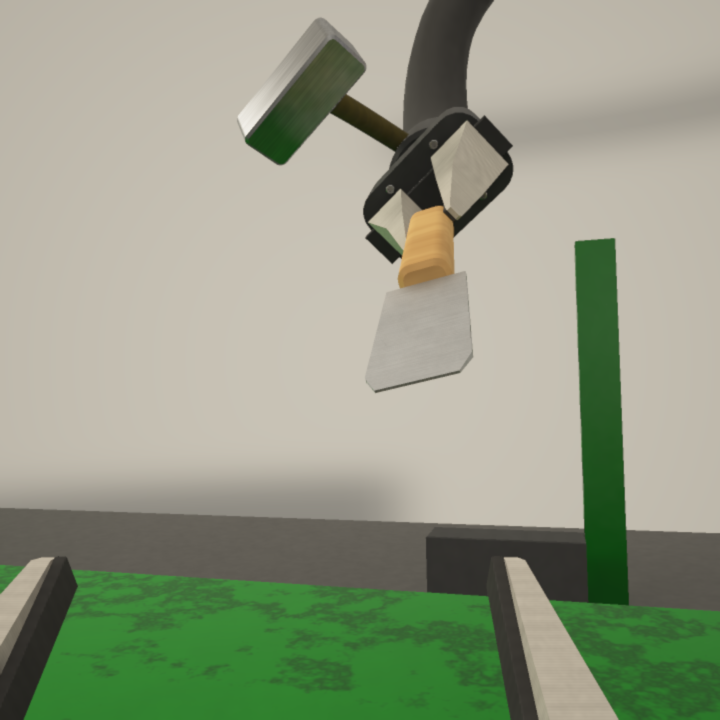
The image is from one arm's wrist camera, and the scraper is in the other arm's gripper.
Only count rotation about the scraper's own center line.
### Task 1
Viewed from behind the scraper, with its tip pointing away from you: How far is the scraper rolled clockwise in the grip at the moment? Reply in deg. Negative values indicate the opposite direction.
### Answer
-29
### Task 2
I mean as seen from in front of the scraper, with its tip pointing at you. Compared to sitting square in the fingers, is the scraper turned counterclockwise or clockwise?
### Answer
Clockwise
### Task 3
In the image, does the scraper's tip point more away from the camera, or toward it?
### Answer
Toward
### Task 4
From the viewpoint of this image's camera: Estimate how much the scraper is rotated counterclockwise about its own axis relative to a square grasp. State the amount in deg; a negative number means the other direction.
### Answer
-29
